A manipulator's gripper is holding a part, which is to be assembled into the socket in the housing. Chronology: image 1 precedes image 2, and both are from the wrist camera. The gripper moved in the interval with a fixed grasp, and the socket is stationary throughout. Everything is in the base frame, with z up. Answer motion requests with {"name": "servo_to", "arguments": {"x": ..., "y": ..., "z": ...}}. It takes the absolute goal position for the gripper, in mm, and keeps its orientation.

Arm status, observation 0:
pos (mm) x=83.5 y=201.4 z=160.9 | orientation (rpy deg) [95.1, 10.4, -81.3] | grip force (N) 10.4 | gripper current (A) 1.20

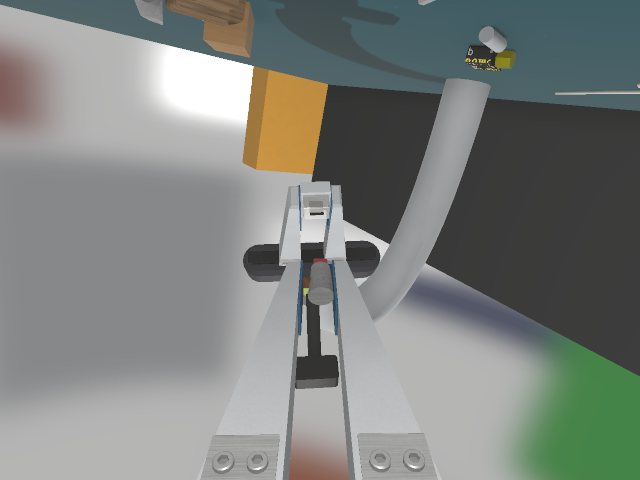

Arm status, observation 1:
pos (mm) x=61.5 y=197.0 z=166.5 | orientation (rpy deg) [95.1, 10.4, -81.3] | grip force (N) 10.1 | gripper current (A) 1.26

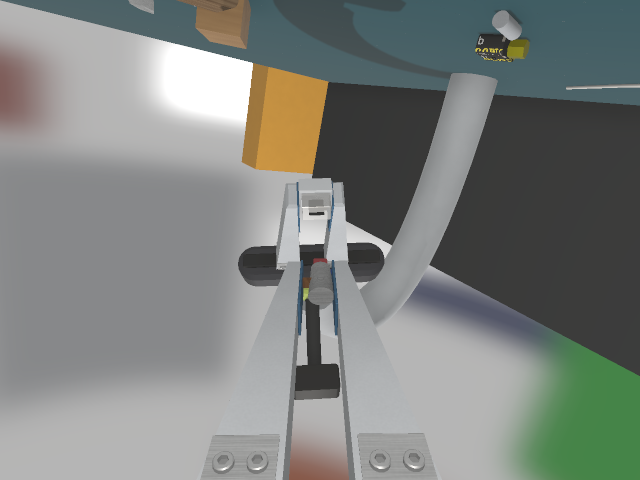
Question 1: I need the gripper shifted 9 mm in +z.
{"name": "servo_to", "arguments": {"x": 61.5, "y": 197.0, "z": 175.5}}
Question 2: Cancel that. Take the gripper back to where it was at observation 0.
{"name": "servo_to", "arguments": {"x": 83.5, "y": 201.4, "z": 160.9}}
